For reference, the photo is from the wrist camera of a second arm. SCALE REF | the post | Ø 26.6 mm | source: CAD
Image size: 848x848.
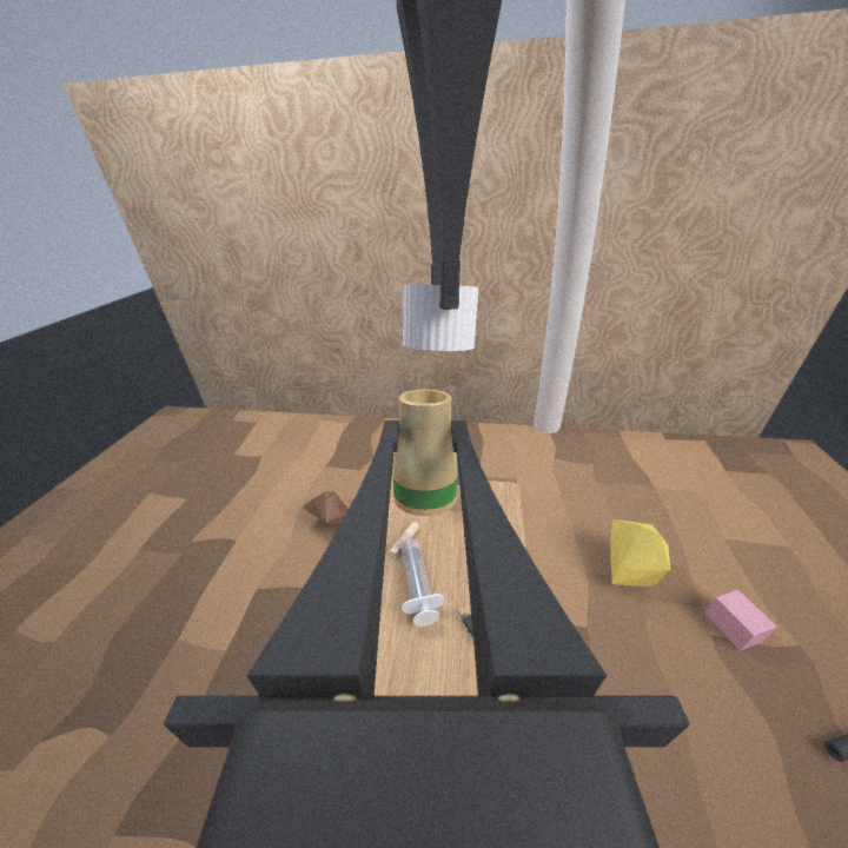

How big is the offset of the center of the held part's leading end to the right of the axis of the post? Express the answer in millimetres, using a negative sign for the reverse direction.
+6

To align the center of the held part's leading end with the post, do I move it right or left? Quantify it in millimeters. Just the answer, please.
Left, 6 mm

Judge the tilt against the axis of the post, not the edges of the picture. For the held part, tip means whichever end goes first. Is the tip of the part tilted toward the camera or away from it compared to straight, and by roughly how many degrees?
Toward the camera, 3°
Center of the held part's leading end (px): (438, 346)
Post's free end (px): (425, 396)
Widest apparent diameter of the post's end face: 50 px
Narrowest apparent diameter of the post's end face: 15 px
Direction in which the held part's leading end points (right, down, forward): [-0.03, 0.95, 0.31]
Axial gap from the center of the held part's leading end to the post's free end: 26 mm
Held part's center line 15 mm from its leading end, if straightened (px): (438, 313)
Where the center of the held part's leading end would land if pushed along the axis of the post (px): (437, 398)
